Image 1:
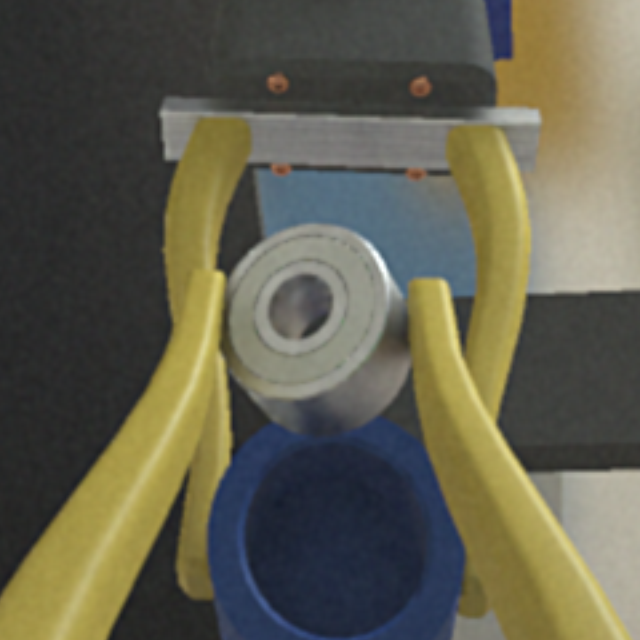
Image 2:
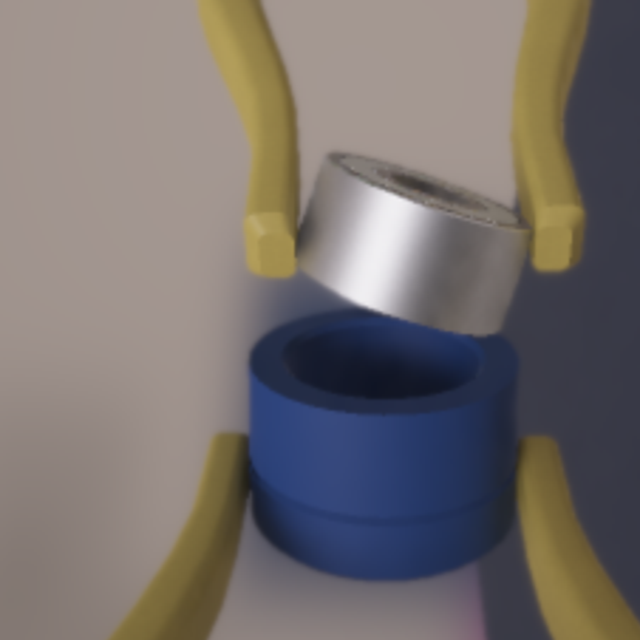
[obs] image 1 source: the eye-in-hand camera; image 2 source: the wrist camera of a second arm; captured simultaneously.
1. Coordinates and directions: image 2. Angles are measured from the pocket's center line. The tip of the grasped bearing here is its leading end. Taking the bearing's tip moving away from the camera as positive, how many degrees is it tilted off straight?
-6°
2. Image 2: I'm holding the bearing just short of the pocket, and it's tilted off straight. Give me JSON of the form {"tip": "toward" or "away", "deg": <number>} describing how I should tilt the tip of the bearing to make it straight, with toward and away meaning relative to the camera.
{"tip": "away", "deg": 6}
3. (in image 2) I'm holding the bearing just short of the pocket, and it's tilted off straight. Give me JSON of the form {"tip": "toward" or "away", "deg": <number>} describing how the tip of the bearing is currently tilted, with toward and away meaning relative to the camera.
{"tip": "toward", "deg": 6}
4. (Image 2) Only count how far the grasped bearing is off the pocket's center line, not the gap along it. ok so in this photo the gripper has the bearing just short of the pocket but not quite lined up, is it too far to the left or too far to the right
too far to the right
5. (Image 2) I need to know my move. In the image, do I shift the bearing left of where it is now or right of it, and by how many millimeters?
Left of it, 1.6 mm
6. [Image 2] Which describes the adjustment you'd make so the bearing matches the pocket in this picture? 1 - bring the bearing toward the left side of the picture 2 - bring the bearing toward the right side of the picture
1
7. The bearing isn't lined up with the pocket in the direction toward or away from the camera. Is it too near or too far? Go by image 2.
Too near
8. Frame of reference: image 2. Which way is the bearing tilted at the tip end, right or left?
Left
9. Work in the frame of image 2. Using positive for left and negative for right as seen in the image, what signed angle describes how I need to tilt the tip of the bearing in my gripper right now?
-18°
